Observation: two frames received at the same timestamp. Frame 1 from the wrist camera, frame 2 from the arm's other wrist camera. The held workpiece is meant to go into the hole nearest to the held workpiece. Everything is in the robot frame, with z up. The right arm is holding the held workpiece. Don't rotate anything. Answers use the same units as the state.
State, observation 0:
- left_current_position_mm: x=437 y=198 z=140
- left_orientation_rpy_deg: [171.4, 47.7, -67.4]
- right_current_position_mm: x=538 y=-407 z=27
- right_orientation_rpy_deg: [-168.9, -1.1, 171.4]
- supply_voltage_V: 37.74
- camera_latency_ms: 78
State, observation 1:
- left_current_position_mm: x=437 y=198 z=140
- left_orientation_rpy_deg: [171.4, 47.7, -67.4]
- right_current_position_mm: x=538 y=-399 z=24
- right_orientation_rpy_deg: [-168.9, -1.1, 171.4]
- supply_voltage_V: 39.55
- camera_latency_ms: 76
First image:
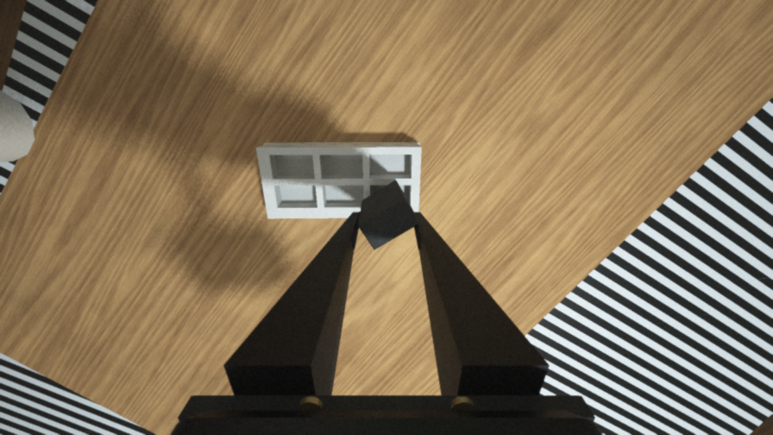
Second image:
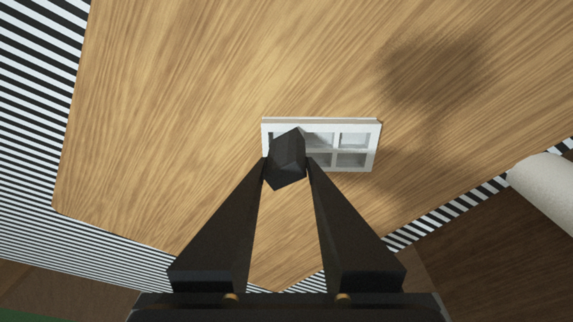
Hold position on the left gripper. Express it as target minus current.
x=0 y=0 z=0
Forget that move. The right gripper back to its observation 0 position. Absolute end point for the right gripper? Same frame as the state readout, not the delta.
x=538 y=-407 z=27
